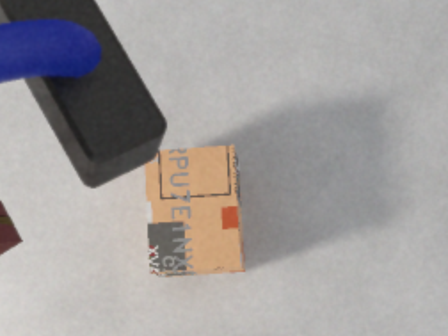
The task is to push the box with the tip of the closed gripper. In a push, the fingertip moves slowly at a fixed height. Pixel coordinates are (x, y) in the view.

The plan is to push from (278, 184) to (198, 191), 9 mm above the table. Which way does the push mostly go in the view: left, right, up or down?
left

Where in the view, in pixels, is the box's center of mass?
(196, 213)

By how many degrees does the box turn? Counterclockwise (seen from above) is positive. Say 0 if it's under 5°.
35
